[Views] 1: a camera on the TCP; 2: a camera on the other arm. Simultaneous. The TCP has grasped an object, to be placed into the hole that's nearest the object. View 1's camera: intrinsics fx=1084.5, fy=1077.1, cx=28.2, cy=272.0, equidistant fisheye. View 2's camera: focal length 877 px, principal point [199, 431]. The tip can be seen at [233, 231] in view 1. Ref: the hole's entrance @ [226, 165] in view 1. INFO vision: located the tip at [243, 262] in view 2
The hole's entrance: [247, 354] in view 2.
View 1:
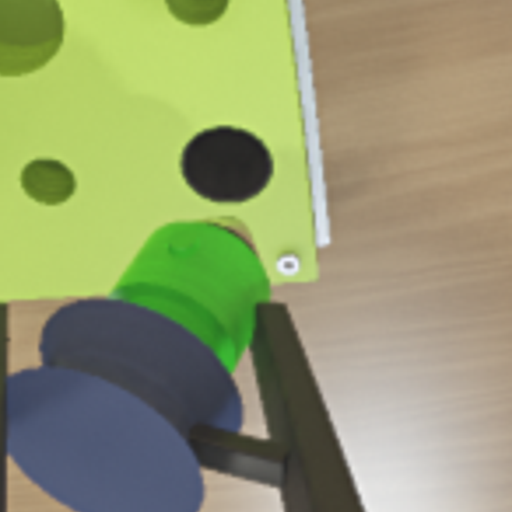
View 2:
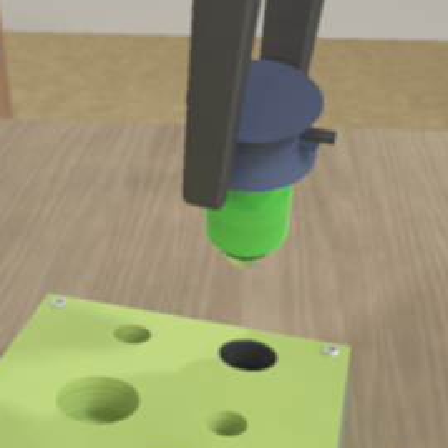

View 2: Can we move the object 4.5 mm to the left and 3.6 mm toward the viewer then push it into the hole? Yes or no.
No. That move goes the wrong way. Swing the object's back end 2° to the right and 18° away from the viewer, pivoting on its tip. Shift the object 4.5 mm to the right and 3.6 mm toward the viewer. Then slide it straight in.
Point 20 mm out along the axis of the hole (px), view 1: [221, 228]
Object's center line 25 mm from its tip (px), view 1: [173, 329]
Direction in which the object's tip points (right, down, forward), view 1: [0.48, -0.61, 0.63]
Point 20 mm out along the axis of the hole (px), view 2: [256, 294]
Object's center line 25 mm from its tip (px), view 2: [248, 190]
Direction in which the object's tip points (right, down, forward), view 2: [-0.01, 0.57, 0.82]
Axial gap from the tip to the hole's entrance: 27.6 mm
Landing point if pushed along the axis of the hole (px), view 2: [233, 346]
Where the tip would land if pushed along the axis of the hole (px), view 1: [239, 142]
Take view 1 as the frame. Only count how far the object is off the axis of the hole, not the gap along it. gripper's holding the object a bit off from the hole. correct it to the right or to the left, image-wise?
to the left
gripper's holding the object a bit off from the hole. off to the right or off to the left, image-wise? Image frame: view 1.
to the right
